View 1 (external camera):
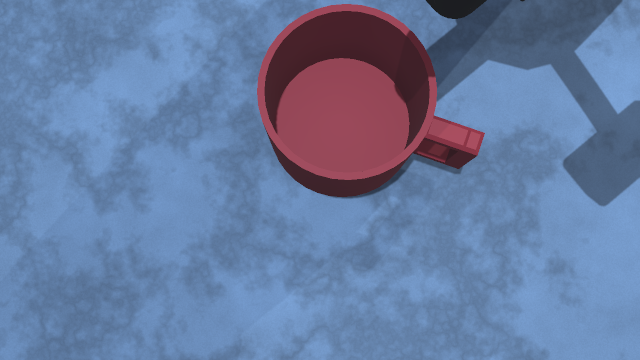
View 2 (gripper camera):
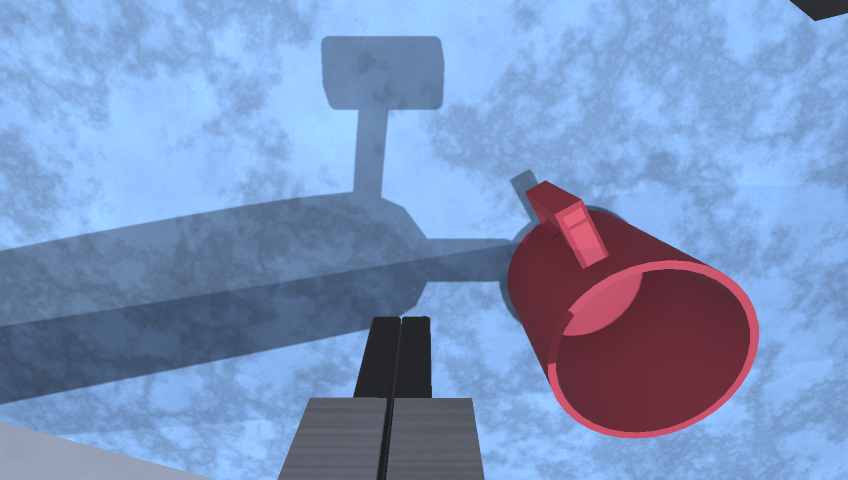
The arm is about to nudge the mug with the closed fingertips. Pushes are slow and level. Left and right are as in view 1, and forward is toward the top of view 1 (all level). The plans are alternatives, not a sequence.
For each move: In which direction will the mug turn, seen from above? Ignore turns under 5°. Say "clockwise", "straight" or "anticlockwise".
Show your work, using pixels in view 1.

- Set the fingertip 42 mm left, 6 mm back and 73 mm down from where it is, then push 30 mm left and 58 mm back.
Center of mass: (353, 115)
Path: (419, 34) to (369, 132)
Looking along the push, its line passes 11 mm left of the center of mass.
Pushing on the left turns it clockwise.
Answer: clockwise

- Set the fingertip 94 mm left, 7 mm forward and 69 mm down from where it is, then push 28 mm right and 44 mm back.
Center of mass: (353, 115)
Path: (329, 11) to (379, 85)
Looking along the push, its line passes 25 mm left of the center of mass.
Pushing on the left turns it clockwise.
Answer: clockwise
